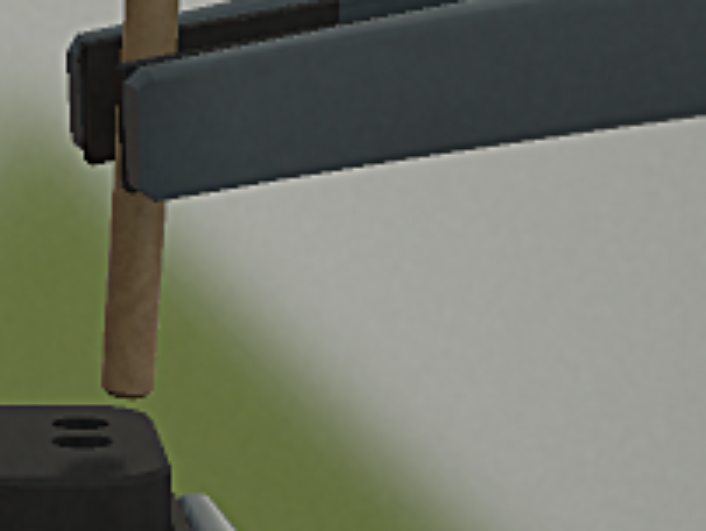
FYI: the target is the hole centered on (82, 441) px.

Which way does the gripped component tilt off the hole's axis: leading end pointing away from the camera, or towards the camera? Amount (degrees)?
Away, 4°
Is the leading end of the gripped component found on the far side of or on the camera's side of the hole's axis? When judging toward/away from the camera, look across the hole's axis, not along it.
Far side
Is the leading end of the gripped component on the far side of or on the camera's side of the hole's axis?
Far side
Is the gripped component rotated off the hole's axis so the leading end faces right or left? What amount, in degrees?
Left, 3°
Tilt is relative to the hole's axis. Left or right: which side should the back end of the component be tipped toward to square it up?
Left
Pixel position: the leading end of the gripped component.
(126, 393)
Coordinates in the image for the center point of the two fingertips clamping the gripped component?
(101, 117)
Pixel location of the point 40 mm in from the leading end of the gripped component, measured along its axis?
(151, 16)
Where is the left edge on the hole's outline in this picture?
(51, 440)
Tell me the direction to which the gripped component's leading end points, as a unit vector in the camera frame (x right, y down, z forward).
[-0.06, 0.99, 0.10]
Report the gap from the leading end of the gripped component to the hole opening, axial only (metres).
0.0045 m
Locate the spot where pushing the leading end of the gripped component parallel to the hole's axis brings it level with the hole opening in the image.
(126, 435)
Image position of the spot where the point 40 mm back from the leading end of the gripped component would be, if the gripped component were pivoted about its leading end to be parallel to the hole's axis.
(128, 17)
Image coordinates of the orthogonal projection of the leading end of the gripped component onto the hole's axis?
(82, 398)
